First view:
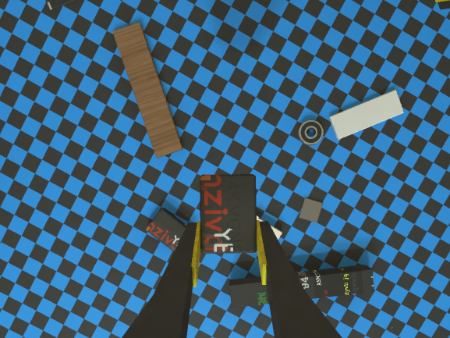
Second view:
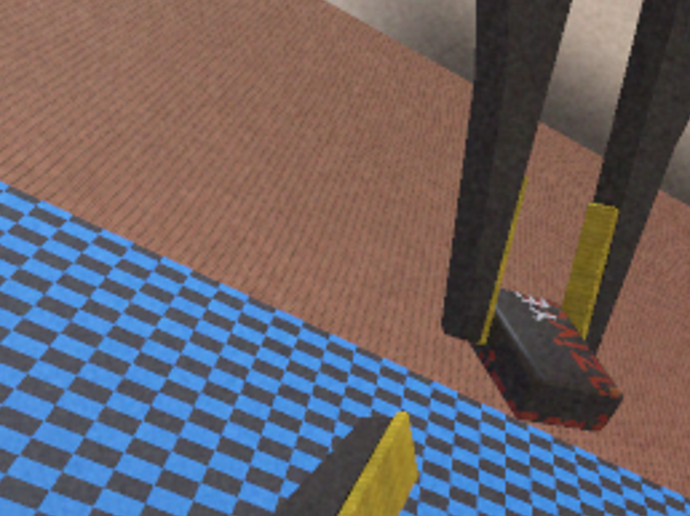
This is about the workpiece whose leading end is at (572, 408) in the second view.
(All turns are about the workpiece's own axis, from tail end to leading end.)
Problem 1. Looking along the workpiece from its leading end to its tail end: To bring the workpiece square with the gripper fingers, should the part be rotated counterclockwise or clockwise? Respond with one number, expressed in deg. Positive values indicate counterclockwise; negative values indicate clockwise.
-1

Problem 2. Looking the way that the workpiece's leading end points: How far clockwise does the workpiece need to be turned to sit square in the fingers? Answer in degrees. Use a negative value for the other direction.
-1
